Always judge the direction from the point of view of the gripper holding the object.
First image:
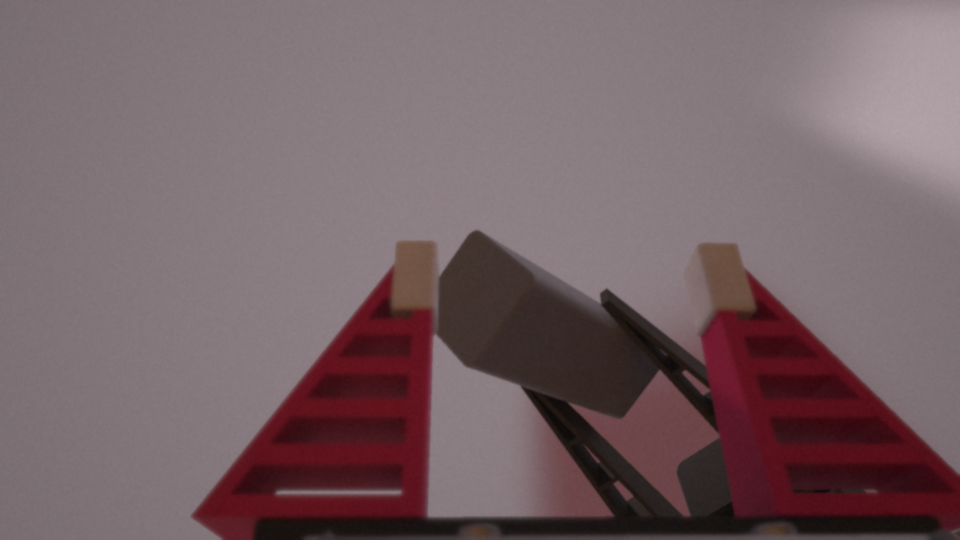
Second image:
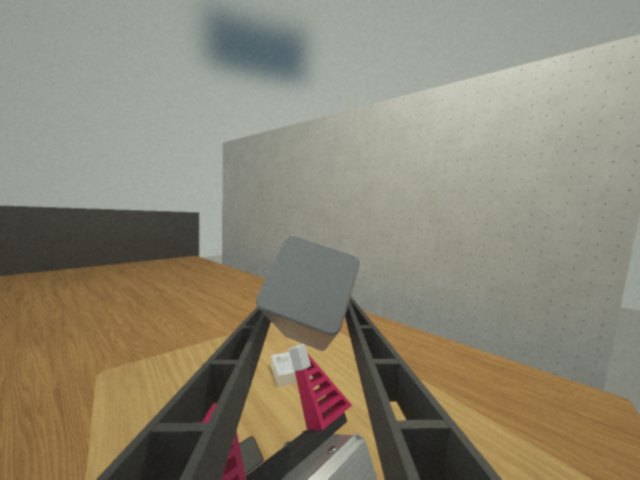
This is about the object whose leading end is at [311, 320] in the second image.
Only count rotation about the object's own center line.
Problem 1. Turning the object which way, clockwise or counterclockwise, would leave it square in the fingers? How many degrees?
counterclockwise, 20°
